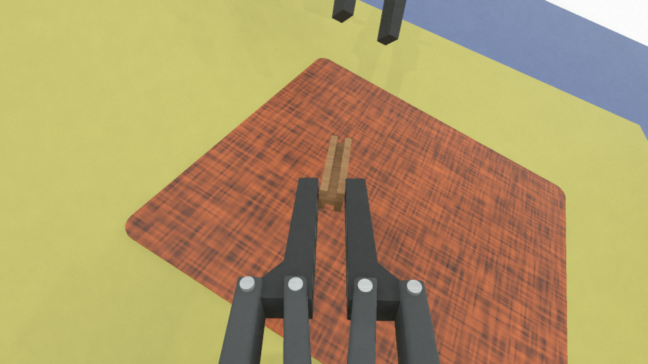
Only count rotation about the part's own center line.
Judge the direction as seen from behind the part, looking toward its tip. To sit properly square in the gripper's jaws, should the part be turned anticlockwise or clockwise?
Anticlockwise
